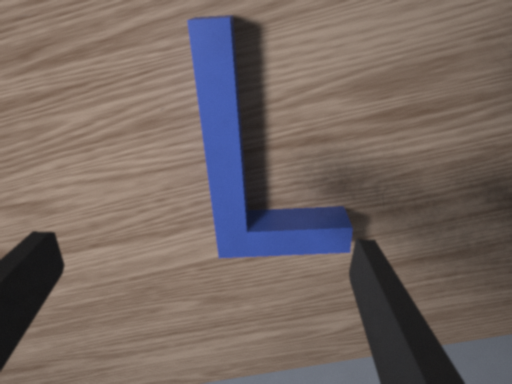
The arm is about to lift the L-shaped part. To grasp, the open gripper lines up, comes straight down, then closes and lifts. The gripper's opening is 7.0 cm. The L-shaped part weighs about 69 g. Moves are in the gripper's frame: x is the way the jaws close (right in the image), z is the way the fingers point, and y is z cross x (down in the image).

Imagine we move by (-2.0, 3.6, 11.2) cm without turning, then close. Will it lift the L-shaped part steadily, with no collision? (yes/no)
yes

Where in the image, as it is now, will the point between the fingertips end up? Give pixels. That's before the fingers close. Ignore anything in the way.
(197, 175)

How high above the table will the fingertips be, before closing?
0.7 cm

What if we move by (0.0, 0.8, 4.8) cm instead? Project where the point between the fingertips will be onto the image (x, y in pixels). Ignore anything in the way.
(223, 188)

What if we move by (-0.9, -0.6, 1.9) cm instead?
(182, 190)

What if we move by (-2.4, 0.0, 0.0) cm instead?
(105, 250)

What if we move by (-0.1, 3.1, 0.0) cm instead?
(205, 338)

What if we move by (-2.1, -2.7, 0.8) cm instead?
(113, 132)

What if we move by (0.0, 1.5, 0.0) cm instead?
(209, 298)

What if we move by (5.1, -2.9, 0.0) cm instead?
(454, 144)

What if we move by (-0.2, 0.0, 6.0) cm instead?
(221, 153)
